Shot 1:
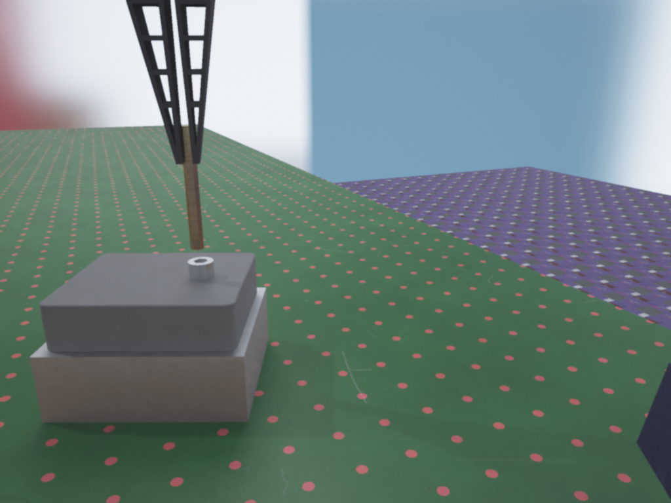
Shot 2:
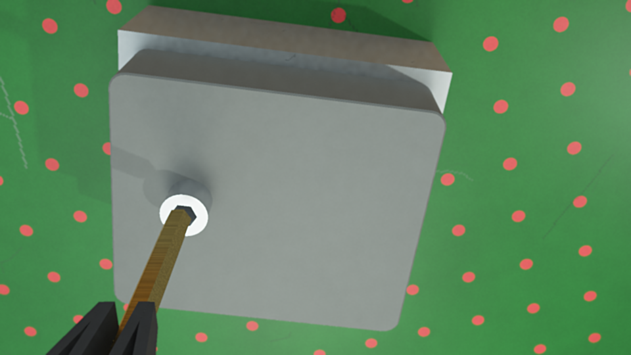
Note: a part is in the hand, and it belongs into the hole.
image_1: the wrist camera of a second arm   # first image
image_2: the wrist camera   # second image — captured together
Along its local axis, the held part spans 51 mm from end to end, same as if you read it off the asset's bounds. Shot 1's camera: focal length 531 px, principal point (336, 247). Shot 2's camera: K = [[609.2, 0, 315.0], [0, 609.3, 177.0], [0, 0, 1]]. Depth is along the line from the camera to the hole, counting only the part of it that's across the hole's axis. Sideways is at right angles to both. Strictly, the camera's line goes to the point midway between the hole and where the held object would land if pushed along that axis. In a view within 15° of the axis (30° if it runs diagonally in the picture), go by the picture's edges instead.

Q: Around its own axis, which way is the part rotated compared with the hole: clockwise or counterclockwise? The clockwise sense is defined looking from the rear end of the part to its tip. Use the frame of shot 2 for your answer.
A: counterclockwise
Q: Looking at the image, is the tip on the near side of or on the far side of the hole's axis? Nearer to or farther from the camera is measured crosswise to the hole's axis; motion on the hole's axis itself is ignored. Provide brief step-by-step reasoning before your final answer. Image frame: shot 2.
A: Shot 2: tip at (179, 218), hole at (183, 215)
Shot 1: tip at (197, 249), hole at (200, 260)
Let g be the gap along the axis, d the offset away from shot 2's camera, and s the offset to the right in shot 2
s ≈ -0.8 mm
In shot 2 it looks 0.9 mm out along the axis: 0.54 g + 0.84 d = 0.9
In shot 1 it looks 5.1 mm out along the axis: 0.95 g + 0.27 d + 0.17 s = 5.1
Solving: g = 6.4 mm, d = -3.0 mm
Answer: near side
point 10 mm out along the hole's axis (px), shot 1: (198, 238)
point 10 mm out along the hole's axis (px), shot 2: (174, 239)
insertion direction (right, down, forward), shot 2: [0.01, -0.46, 0.89]
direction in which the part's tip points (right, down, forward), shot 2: [0.01, -0.45, 0.89]
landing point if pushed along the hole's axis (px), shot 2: (184, 203)
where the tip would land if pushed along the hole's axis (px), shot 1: (198, 263)
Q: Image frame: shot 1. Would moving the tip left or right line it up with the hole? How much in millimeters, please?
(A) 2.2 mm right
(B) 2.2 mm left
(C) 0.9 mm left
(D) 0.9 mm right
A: D
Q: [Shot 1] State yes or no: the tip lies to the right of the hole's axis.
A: no
